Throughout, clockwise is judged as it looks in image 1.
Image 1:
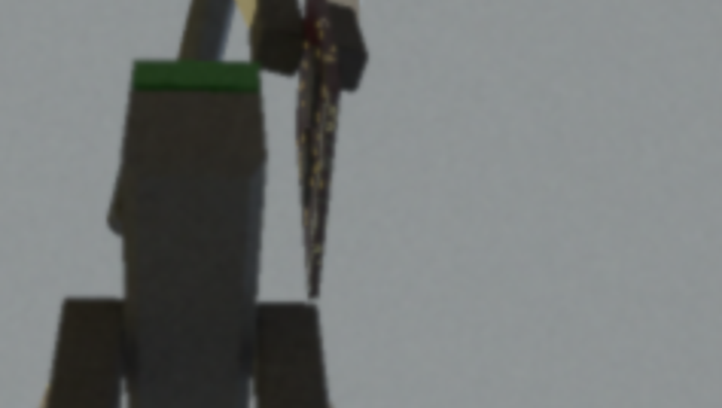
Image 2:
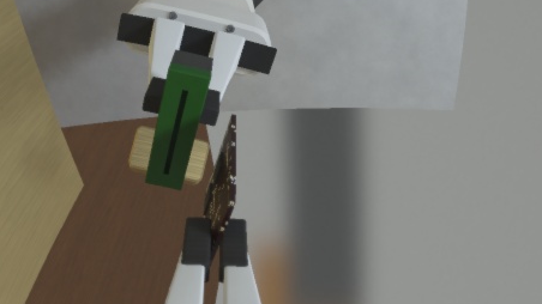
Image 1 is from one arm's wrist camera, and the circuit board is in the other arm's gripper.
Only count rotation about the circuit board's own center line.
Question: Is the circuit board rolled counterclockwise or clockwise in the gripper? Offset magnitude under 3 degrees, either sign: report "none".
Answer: Counterclockwise
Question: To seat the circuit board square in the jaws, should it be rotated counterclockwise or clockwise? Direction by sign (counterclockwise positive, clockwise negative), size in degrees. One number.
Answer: -13
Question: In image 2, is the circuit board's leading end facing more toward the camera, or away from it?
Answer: Away
